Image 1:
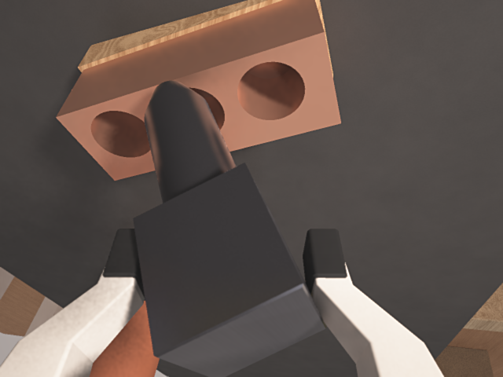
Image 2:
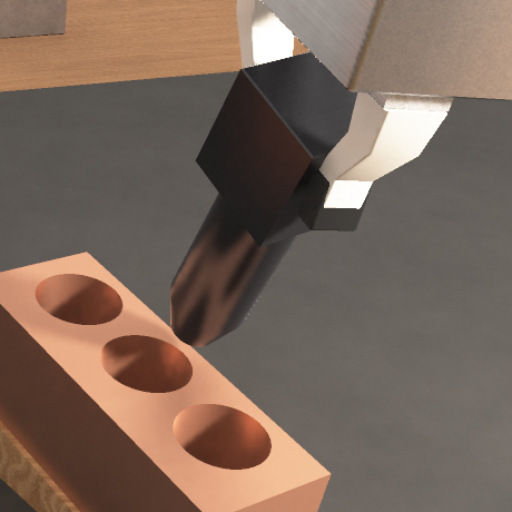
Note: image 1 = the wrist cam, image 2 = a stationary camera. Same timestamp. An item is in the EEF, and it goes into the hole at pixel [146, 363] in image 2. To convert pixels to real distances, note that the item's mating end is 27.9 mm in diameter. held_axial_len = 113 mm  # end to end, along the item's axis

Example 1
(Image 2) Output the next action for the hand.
Swing the item's tail end 9° left and 16° to the far side, pivoting on its tip. Move the item 13 mm left and 14 mm to the near side. Then push it straight in.
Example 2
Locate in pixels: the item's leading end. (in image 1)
(171, 97)
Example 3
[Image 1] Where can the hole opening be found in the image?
(192, 115)
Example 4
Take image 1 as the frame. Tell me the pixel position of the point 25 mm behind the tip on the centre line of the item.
(182, 130)
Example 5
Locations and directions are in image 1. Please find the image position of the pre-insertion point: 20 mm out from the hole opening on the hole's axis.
(188, 141)
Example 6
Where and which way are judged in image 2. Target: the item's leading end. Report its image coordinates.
(193, 327)
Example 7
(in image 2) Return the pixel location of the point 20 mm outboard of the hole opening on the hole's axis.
(157, 316)
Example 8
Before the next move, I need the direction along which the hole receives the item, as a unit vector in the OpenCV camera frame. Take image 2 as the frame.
[-0.14, 0.82, 0.56]
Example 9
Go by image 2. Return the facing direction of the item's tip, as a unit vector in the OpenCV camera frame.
[-0.23, 0.58, 0.78]
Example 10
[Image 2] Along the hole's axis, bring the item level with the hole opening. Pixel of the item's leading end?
(187, 349)
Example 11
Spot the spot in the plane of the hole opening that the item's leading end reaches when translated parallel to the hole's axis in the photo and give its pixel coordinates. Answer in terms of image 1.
(174, 85)
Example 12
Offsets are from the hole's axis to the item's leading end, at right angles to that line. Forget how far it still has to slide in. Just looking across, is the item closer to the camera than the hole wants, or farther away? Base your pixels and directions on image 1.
closer
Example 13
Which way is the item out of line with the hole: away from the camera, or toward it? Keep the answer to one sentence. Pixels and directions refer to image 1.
It is out of line toward the camera.
